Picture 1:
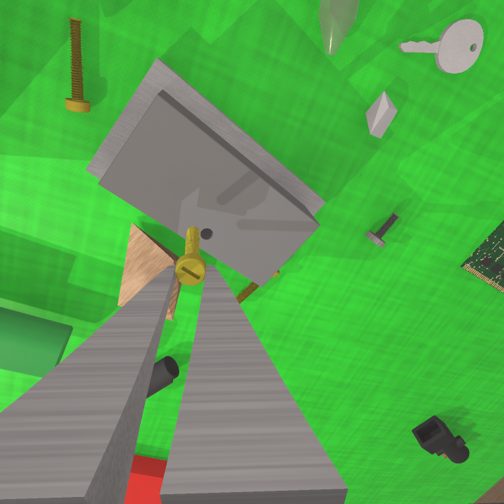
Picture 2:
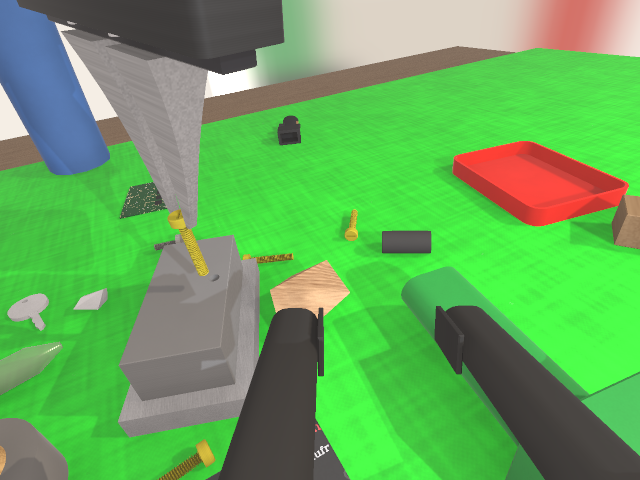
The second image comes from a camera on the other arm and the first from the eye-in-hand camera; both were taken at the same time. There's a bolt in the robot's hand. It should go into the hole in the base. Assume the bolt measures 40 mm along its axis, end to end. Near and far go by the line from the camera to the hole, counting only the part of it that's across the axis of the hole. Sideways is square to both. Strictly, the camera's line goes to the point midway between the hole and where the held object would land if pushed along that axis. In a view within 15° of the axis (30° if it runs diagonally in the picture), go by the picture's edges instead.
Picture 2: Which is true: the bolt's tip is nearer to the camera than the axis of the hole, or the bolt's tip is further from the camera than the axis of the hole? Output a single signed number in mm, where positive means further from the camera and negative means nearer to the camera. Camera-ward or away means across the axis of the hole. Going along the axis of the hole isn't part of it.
-9
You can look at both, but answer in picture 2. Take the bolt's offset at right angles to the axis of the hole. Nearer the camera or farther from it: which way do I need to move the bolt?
Farther from it.
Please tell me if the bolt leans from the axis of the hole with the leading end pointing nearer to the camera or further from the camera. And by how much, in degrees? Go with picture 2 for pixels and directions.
Further, 2.1°
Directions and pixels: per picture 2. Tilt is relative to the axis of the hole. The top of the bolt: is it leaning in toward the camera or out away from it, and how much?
In toward the camera, 2.1 degrees
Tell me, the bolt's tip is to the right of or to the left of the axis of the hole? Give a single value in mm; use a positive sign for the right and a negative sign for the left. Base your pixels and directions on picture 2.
-4
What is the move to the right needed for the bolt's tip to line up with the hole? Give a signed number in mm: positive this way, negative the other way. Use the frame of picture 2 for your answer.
4
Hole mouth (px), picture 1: (206, 234)
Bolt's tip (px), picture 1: (193, 231)
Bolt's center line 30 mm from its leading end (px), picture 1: (191, 260)
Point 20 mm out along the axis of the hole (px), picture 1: (208, 252)
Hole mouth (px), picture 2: (214, 277)
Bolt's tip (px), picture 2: (203, 272)
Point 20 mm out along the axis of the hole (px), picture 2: (204, 251)
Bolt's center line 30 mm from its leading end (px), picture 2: (185, 230)
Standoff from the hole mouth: 12 mm
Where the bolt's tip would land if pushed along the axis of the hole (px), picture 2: (209, 288)
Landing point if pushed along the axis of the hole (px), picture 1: (193, 221)
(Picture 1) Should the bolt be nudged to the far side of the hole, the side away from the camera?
Yes
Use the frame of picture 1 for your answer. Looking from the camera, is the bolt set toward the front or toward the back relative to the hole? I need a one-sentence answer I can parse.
It is set toward the front.
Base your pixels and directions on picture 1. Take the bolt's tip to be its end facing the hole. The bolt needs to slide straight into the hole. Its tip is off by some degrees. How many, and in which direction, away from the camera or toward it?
3.0 degrees, away from the camera.
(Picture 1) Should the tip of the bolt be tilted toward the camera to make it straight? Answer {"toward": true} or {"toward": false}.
{"toward": true}
